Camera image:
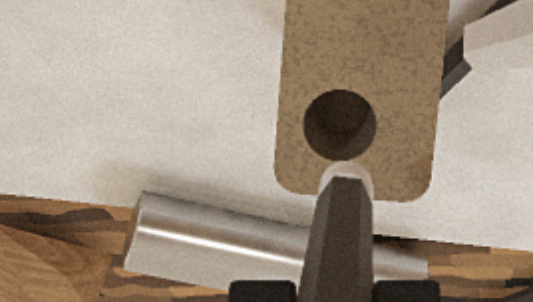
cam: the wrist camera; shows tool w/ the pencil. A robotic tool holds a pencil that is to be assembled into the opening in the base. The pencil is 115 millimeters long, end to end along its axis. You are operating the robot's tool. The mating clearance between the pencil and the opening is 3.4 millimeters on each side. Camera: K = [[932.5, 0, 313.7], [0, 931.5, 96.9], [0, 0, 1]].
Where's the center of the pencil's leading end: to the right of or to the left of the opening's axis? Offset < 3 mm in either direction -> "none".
none
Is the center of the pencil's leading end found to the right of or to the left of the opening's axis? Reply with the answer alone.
Right
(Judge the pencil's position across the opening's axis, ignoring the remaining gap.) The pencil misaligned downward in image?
Yes
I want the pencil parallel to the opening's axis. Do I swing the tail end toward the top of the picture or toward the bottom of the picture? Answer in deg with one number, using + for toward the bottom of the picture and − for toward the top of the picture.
2
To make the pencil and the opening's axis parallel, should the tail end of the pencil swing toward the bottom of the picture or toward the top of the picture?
Down
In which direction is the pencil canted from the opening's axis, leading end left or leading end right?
Right
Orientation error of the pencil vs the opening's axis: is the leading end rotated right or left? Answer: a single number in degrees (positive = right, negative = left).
2
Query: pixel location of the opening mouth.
[339, 125]
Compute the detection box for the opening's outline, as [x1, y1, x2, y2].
[302, 89, 376, 161]
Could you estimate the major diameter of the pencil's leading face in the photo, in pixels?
42 px
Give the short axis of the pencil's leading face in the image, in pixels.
40 px
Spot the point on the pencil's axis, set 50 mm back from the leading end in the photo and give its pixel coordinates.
[338, 271]
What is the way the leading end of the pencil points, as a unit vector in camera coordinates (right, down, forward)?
[0.06, -0.16, 0.99]
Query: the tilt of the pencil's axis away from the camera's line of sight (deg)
14 degrees
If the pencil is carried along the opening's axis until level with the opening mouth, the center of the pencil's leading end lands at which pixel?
[344, 145]
